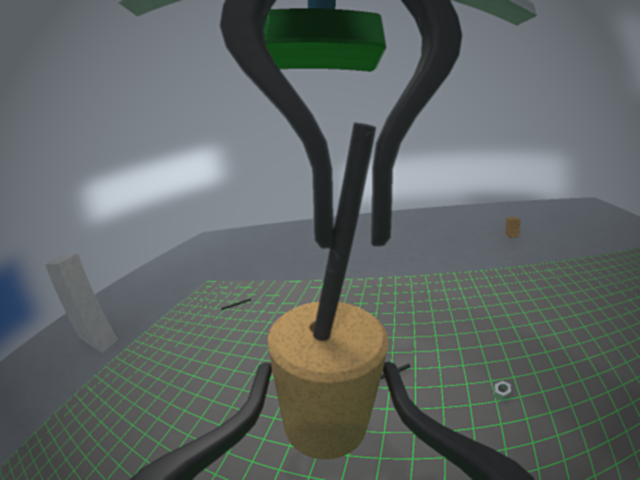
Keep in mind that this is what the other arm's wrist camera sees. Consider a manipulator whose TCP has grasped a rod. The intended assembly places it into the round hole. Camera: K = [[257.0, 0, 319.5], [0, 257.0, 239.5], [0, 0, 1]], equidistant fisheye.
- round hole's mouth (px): (320, 327)
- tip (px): (321, 335)
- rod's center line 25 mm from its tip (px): (338, 258)
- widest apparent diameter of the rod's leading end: 18 px
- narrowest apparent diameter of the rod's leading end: 11 px
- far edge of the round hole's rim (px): (320, 320)
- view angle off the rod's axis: 50 deg
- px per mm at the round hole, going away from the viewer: 2.0
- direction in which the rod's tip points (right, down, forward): [-0.17, 0.93, 0.33]
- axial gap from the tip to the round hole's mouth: 0.6 mm
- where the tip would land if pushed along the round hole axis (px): (321, 336)
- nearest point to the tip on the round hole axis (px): (320, 325)
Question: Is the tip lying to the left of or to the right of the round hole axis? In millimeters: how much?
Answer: 0.2 mm right
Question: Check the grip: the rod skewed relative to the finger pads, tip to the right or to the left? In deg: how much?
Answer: 11 deg left
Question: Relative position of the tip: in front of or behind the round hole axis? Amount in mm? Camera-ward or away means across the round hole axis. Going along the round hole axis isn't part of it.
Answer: 4.6 mm in front
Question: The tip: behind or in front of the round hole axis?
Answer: in front
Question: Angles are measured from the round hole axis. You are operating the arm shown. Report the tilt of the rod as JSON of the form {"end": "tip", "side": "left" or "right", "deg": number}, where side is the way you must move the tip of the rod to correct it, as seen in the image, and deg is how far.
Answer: {"end": "tip", "side": "right", "deg": 10}
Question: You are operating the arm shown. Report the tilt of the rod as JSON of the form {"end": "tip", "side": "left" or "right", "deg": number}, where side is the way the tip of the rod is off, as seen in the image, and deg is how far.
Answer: {"end": "tip", "side": "left", "deg": 10}
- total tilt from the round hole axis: 10 deg
